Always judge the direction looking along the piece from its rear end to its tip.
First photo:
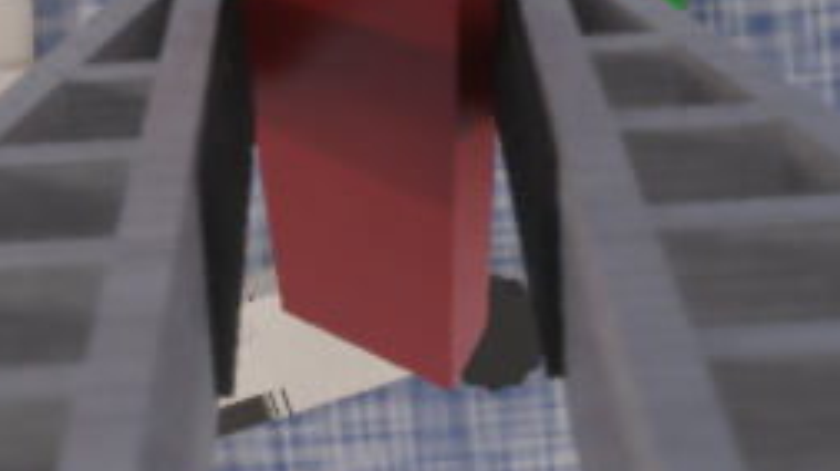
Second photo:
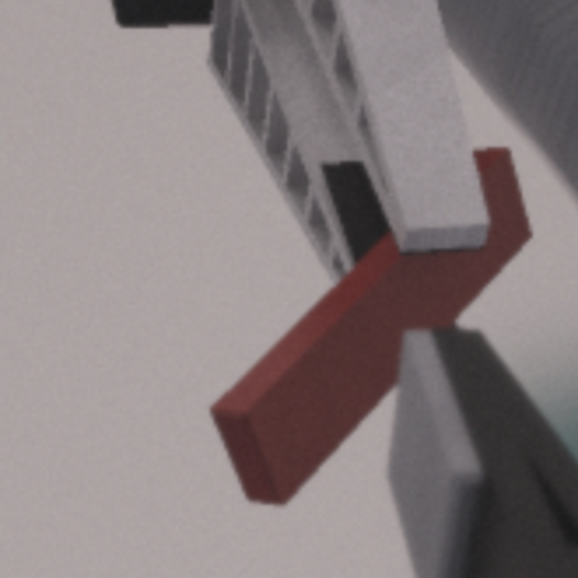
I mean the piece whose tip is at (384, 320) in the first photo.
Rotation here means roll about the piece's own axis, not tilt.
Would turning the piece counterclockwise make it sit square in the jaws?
yes

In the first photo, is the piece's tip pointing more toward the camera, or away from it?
away
